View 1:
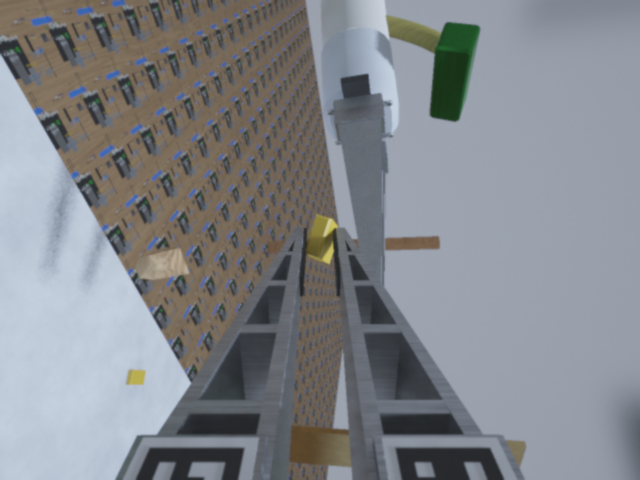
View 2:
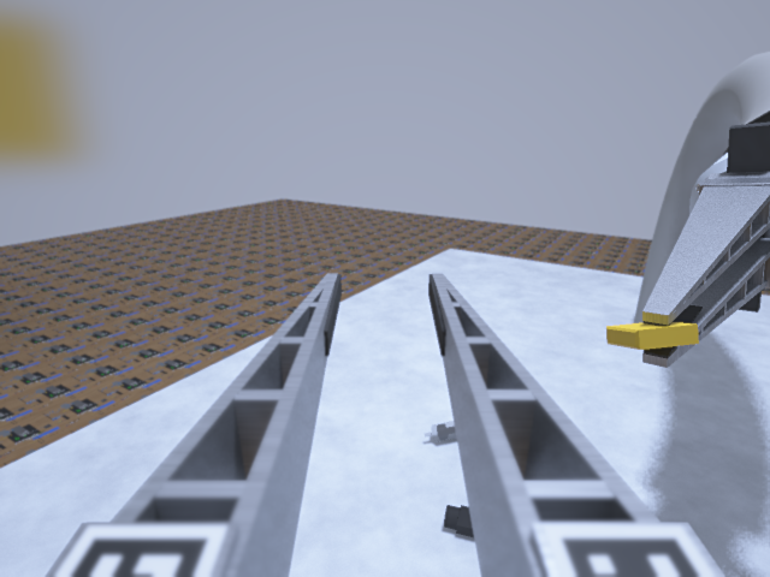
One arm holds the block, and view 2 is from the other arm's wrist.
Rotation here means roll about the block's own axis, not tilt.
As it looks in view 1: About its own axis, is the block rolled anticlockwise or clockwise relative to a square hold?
Clockwise
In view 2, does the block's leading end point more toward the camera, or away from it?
Toward
